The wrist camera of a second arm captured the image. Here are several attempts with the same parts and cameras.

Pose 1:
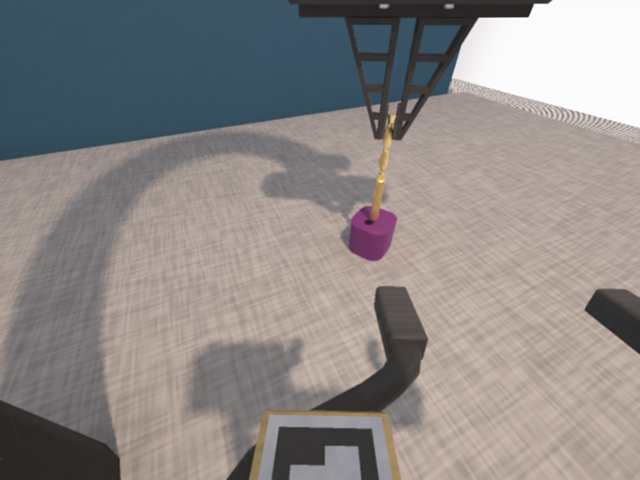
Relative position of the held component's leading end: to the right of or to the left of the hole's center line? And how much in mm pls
4.9 mm right

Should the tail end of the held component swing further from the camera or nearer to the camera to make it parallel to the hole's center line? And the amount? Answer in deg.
0°

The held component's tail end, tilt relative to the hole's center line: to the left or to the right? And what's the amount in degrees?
0°
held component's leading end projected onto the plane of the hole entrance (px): (373, 221)

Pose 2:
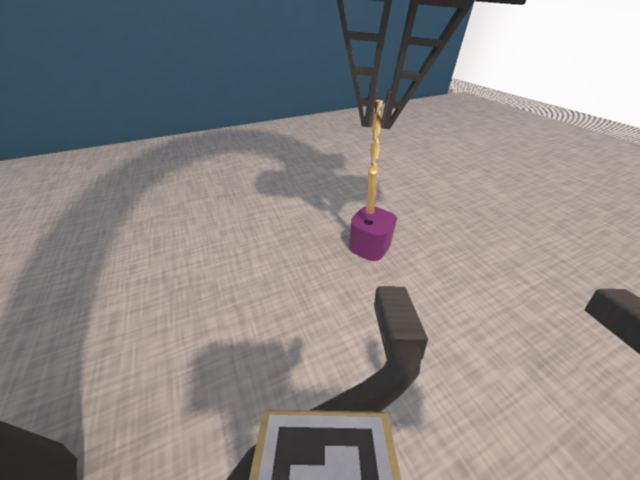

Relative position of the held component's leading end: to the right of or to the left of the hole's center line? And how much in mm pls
0.3 mm right

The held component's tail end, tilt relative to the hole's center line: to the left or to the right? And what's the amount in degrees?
4° left
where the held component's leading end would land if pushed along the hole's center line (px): (368, 222)
